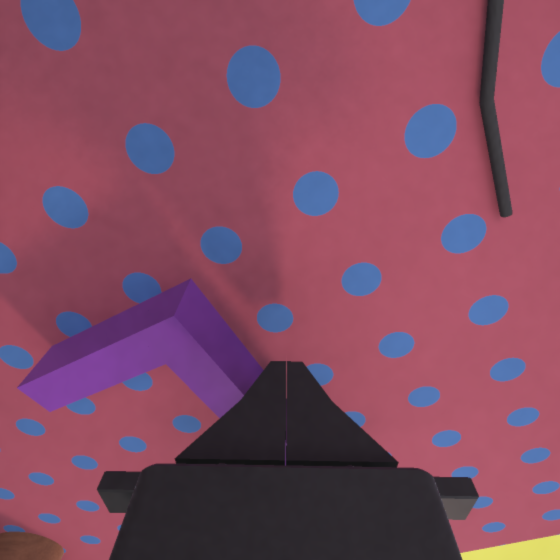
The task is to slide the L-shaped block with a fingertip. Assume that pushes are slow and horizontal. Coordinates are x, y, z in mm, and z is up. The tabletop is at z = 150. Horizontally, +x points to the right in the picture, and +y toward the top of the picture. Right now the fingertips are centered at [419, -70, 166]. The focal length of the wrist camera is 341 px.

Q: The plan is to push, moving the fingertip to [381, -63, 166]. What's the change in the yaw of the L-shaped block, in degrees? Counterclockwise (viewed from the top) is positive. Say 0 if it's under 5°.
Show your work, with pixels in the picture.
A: The push goes from [286, 368] to [195, 355].
In the picture, it goes mostly left.
The center of mass is at [192, 377]. Projected to the push's height, it's at [190, 384].
The push's line passes above the center of mass.
Pushing left, above the center of mass, turns it counterclockwise.
Answer: 10
